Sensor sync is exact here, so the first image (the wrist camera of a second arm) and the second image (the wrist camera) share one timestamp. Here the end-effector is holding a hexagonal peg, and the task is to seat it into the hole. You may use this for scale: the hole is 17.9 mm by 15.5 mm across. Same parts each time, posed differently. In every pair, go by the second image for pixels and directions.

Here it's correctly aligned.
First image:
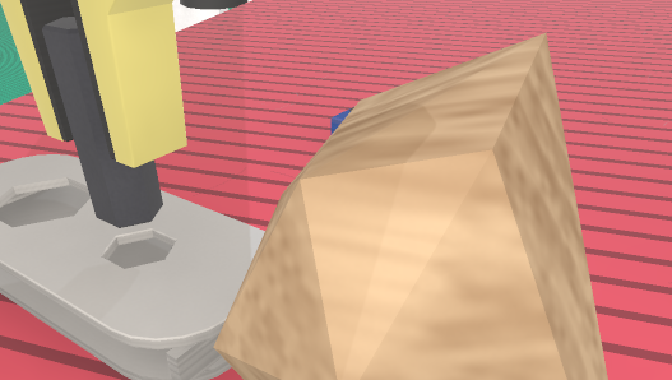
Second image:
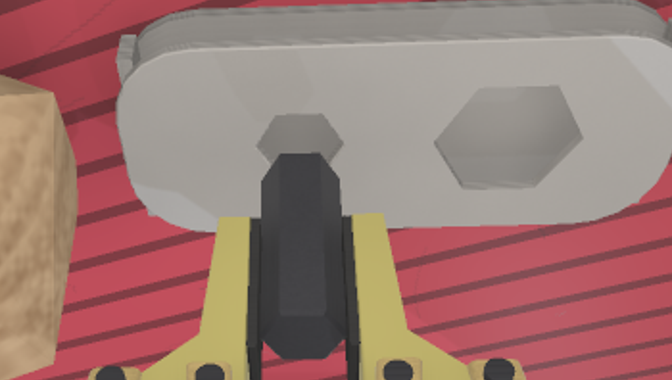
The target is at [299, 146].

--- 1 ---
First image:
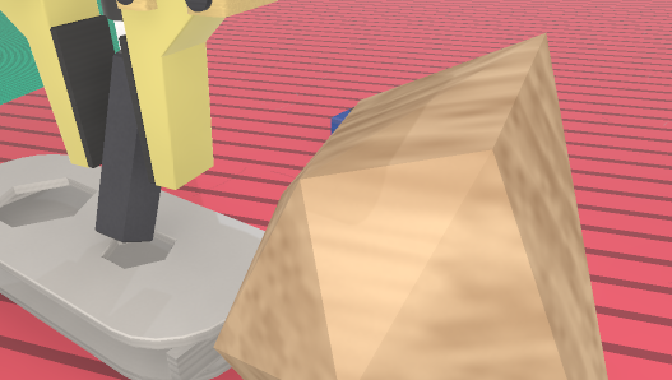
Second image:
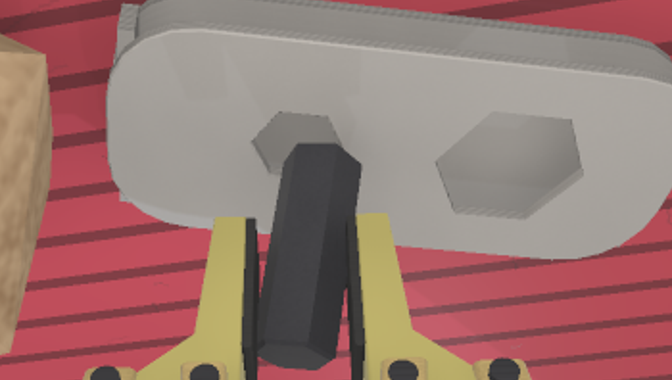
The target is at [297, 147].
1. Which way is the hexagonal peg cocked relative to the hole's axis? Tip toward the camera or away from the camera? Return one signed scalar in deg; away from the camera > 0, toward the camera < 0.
-17.5
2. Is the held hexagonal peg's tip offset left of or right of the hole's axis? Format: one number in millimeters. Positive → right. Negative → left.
4.8
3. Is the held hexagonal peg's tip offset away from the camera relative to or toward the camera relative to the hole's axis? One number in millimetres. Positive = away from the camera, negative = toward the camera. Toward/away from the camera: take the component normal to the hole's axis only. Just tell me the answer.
1.3
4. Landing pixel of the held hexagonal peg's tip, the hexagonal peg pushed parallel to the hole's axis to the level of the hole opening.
[322, 152]
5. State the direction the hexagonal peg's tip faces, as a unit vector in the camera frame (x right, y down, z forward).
[0.15, -0.91, 0.38]

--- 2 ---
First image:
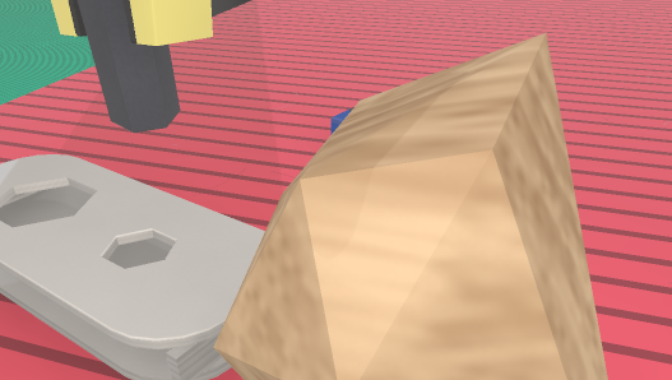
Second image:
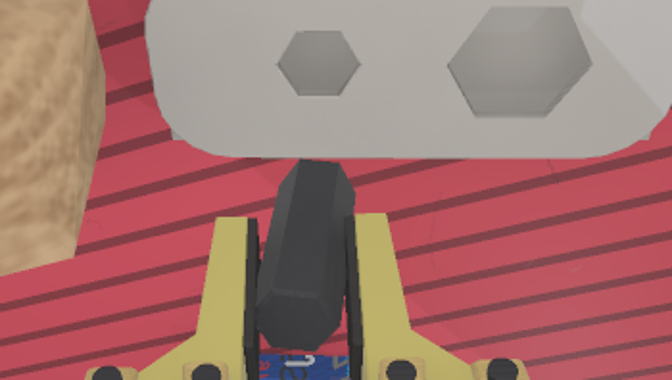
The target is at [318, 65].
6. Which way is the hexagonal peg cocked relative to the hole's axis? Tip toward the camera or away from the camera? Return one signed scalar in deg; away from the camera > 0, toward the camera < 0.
4.6
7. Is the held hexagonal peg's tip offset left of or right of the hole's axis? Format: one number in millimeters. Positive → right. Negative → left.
1.0
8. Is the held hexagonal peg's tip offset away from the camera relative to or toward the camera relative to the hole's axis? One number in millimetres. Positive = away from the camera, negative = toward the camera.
10.0
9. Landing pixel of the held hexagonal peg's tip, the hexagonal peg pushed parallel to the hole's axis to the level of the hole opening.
[321, 105]
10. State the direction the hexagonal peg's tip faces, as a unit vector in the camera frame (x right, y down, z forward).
[0.13, -0.66, 0.74]

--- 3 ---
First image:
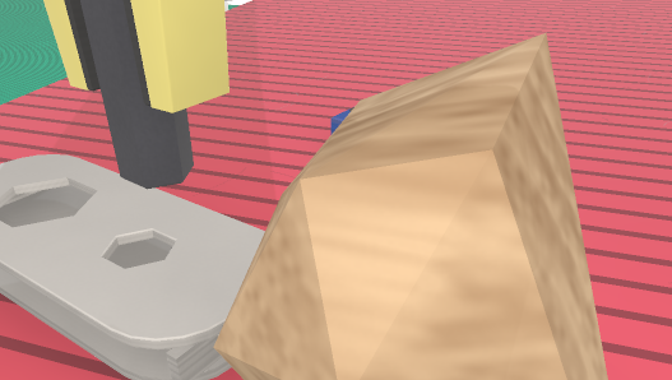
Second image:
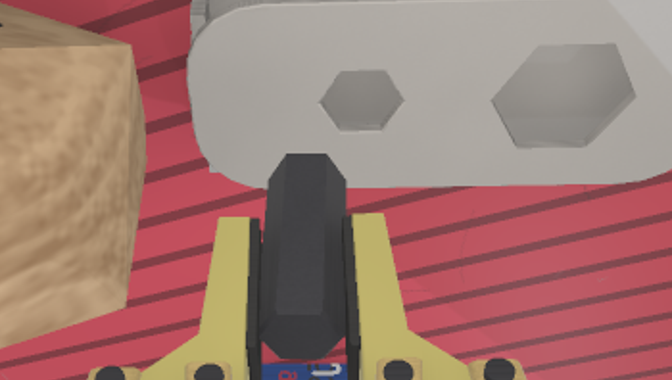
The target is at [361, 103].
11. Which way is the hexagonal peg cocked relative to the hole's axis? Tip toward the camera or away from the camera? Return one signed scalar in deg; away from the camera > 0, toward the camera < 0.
0.3
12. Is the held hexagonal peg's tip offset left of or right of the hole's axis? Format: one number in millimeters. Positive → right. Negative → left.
-11.7
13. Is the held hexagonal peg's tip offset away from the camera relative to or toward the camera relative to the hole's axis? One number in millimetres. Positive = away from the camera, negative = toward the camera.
0.8
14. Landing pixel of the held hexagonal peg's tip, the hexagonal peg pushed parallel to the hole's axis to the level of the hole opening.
[306, 109]
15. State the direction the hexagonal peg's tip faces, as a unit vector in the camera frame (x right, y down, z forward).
[0.05, -0.76, 0.65]

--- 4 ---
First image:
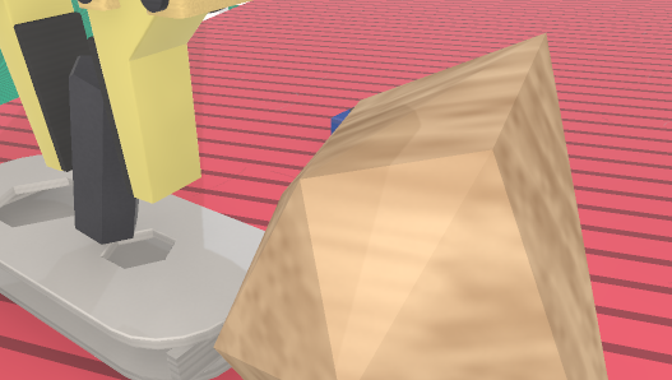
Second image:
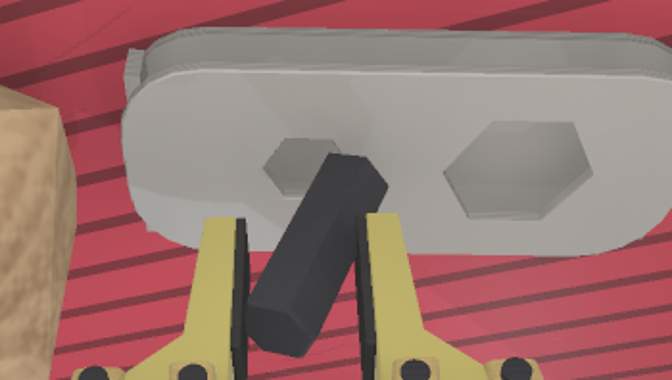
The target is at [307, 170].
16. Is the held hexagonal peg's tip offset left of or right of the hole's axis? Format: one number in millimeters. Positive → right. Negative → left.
9.0
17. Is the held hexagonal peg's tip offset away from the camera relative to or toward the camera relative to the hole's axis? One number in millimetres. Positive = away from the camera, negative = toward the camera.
-0.8
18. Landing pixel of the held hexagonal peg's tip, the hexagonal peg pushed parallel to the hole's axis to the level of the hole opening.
[352, 165]
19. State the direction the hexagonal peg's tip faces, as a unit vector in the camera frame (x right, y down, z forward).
[0.38, -0.72, 0.58]

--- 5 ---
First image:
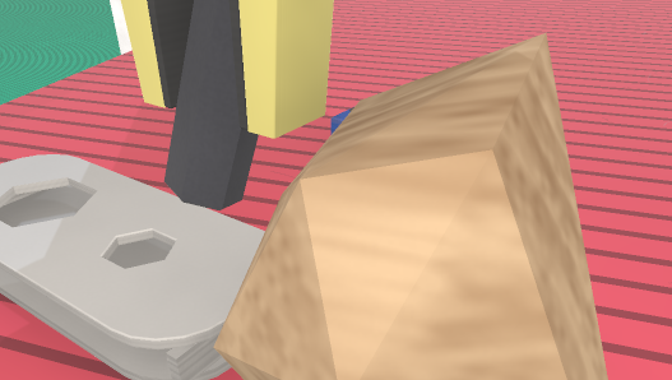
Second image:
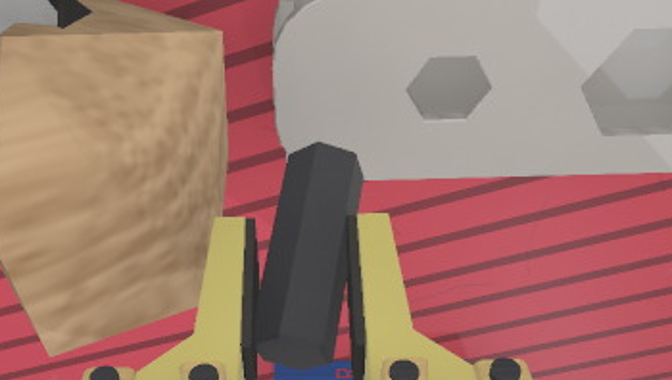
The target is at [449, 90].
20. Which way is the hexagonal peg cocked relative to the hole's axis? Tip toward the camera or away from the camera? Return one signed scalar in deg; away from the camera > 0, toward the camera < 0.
-13.4
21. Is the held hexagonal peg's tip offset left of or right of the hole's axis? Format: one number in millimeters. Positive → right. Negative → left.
-25.8
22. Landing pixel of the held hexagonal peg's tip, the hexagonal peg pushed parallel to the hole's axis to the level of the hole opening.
[323, 94]
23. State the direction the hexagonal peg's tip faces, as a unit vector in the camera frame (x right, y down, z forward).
[0.18, -0.89, 0.42]
